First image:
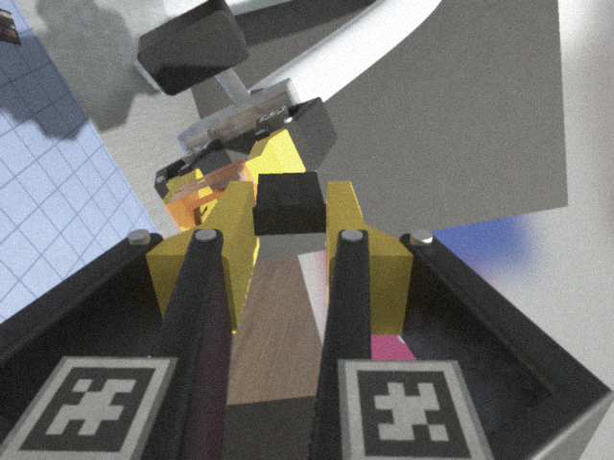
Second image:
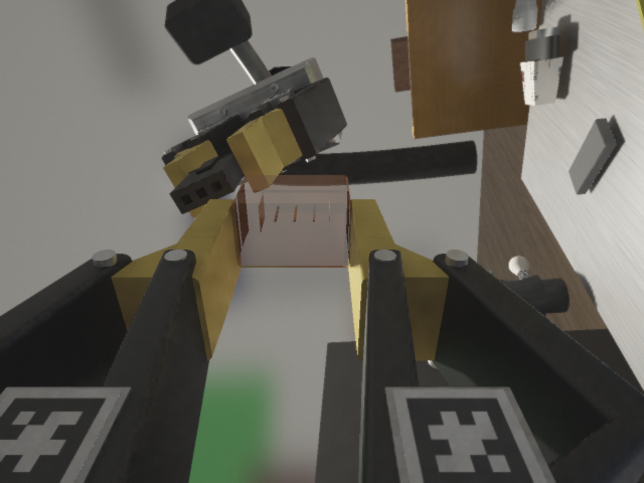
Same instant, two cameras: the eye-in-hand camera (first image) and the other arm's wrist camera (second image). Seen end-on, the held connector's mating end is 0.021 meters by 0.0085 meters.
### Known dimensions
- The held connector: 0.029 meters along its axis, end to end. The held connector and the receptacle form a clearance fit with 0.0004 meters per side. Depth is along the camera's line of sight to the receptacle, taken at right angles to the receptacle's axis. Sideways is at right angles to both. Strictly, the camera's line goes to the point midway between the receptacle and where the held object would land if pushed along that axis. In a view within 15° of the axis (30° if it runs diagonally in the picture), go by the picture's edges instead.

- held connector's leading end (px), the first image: (287, 183)
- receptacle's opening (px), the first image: (213, 212)
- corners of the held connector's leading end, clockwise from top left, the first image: (258, 173), (316, 171), (316, 192), (259, 194)
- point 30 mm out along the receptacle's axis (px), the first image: (195, 248)
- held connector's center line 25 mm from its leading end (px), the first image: (290, 214)
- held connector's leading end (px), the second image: (201, 193)
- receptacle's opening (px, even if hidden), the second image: (296, 204)
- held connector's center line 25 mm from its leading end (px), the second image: (216, 173)
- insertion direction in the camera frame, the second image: [0.00, 0.49, -0.87]
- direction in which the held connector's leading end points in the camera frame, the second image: [0.02, 0.41, -0.91]
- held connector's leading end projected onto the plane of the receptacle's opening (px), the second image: (196, 201)
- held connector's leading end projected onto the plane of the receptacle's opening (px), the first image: (288, 176)
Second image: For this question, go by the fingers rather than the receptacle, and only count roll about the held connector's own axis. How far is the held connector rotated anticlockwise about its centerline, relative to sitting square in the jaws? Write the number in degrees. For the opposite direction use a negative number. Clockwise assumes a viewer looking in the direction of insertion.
-0.2
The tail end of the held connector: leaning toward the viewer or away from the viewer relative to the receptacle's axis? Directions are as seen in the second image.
away
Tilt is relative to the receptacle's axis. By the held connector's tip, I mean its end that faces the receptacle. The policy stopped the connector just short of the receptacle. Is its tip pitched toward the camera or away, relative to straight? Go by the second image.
Its tip is pitched toward the camera.
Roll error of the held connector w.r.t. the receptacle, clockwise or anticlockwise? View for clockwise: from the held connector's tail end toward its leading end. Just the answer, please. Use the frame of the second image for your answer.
clockwise
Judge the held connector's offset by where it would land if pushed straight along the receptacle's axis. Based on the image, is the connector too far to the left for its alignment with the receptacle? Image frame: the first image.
No
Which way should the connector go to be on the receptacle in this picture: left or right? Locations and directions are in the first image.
left
